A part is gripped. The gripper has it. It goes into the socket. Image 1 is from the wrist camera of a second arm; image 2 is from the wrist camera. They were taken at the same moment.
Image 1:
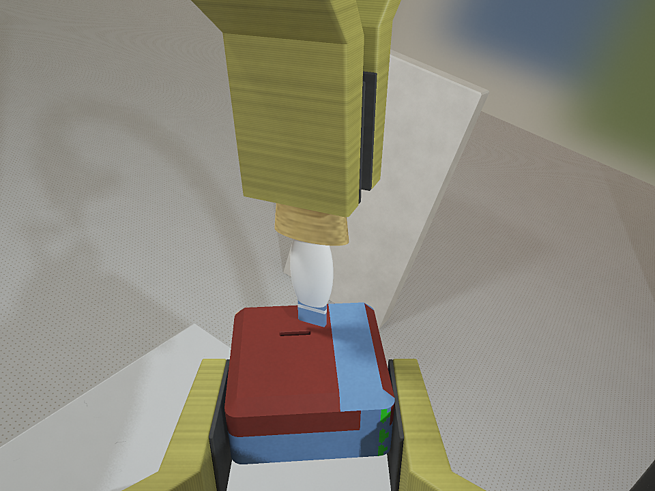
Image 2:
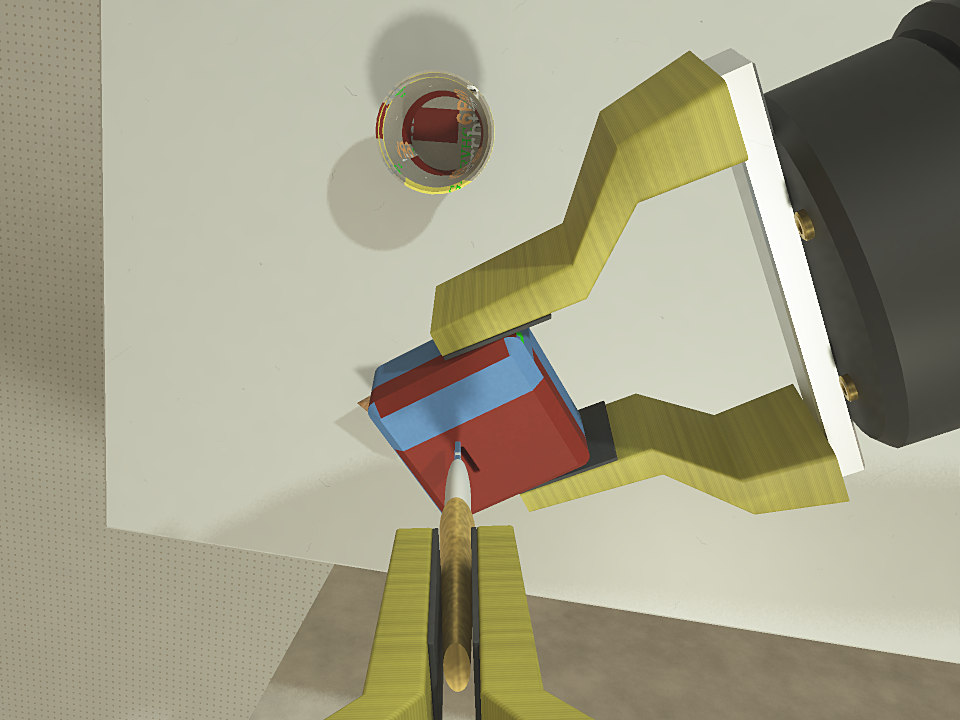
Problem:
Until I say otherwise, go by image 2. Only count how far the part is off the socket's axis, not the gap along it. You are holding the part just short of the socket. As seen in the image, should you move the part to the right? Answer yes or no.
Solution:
Yes
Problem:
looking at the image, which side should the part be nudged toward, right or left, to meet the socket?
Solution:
right
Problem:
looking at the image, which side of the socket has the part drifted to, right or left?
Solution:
left
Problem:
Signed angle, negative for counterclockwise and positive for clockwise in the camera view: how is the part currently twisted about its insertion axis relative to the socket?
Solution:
28°
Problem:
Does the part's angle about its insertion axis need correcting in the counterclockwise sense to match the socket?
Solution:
Yes.
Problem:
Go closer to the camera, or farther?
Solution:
Farther.
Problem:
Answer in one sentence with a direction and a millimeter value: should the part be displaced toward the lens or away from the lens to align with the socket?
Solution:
It should be displaced 3.2 mm away from the lens.
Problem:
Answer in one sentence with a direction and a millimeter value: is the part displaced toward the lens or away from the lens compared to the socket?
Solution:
It is displaced 3.2 mm toward the lens.
